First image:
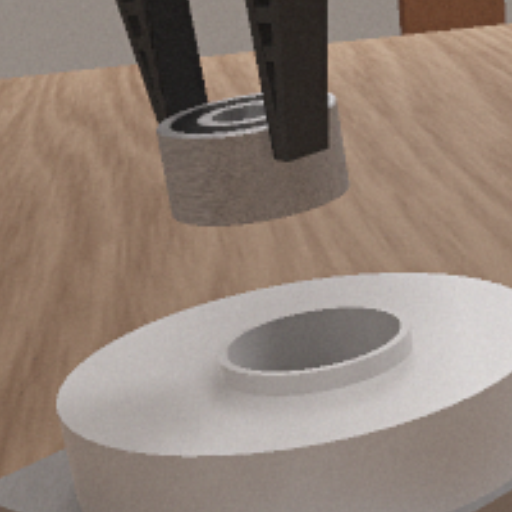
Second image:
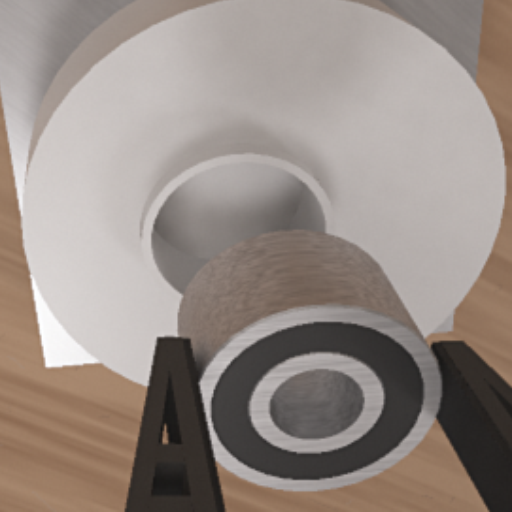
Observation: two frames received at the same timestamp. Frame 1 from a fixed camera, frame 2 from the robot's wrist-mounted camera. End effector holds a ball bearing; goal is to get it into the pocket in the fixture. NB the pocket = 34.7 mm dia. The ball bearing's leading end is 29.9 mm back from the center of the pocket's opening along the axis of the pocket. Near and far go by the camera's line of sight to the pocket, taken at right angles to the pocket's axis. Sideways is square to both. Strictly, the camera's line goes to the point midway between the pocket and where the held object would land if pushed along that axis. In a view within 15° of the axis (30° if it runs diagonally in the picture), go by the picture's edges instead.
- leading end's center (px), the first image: [260, 198]
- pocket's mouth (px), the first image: [313, 338]
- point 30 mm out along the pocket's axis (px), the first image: [287, 189]
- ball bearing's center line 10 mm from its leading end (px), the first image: [251, 146]
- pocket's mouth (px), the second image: [238, 238]
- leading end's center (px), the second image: [284, 320]
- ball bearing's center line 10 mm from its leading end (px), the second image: [303, 368]
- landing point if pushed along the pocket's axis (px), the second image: [243, 213]
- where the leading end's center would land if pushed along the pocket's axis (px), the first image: [287, 347]

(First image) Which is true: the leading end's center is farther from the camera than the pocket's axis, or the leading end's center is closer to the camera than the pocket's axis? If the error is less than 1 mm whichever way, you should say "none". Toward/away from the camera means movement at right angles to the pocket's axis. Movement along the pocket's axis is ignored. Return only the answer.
closer

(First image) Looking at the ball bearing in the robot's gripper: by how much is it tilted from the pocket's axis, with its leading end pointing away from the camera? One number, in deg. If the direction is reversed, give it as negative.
0

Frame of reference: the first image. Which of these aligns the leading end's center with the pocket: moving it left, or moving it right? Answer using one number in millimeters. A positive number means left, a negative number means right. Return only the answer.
-5.2

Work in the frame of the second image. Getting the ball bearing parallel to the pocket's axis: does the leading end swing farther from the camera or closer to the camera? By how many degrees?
0 degrees

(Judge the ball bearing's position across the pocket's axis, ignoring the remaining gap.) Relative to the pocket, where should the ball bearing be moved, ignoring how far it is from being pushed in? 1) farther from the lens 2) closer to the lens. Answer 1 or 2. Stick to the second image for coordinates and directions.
1
